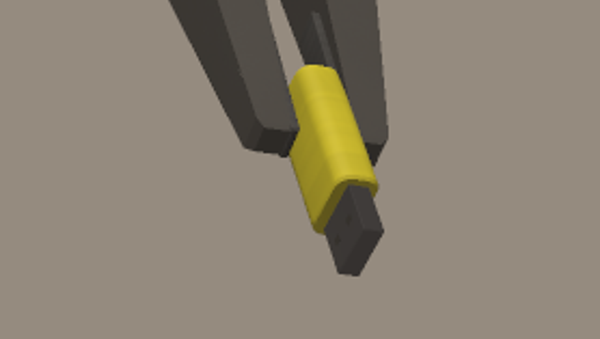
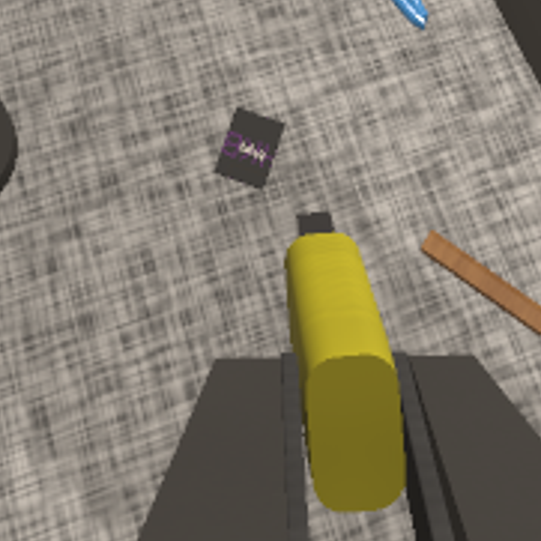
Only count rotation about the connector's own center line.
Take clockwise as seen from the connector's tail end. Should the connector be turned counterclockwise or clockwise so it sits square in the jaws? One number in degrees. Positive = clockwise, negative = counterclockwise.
3

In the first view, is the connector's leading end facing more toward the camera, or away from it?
toward
